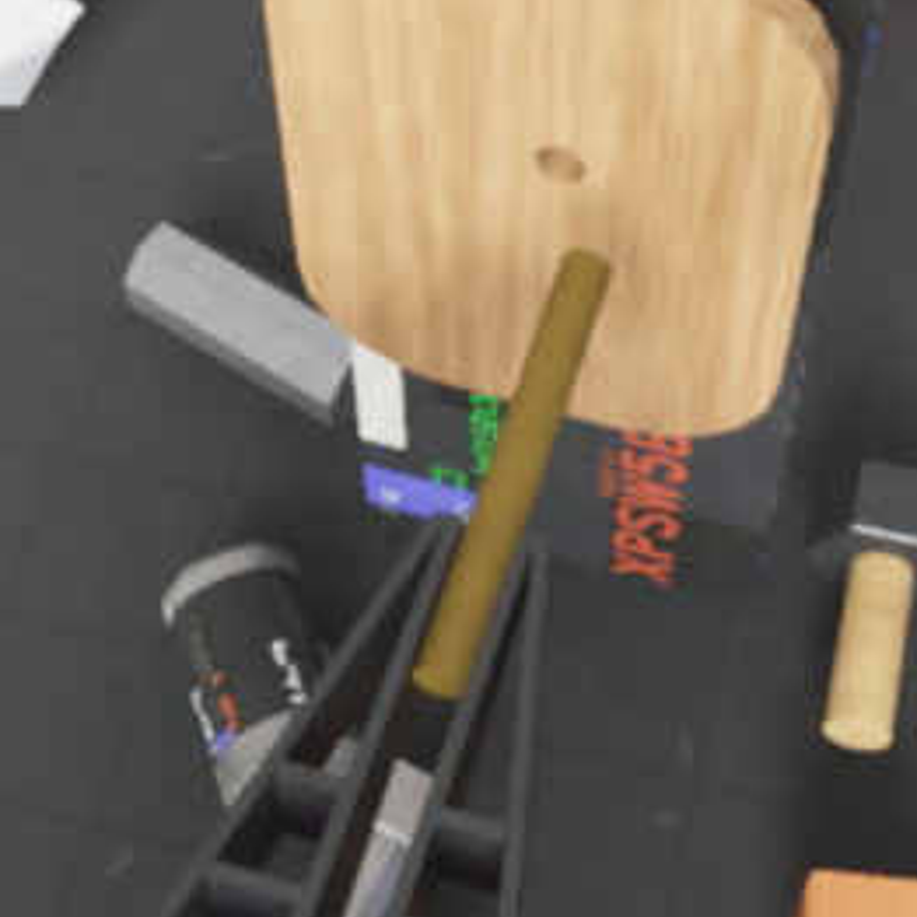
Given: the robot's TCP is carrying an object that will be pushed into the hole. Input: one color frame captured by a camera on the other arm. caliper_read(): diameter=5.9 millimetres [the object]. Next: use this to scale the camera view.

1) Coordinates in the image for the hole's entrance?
(559, 164)

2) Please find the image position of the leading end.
(586, 265)

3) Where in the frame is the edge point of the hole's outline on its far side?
(554, 179)

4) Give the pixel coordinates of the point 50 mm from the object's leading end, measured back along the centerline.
(445, 671)

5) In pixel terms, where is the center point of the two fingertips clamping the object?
(492, 544)

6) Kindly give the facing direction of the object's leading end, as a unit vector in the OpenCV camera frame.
[0.26, -0.73, 0.63]

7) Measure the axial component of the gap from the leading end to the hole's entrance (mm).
11.8 mm

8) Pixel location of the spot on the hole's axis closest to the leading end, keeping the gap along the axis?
(530, 243)

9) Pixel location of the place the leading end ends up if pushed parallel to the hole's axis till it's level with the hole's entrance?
(614, 185)

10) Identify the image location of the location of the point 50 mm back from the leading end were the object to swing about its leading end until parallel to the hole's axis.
(445, 671)

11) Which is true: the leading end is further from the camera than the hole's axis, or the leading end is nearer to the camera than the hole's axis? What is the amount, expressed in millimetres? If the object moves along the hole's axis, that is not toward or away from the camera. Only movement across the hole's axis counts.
Further, 0.3 mm

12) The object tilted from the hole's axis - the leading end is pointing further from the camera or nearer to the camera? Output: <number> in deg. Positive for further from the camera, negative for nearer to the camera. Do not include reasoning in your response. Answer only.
0
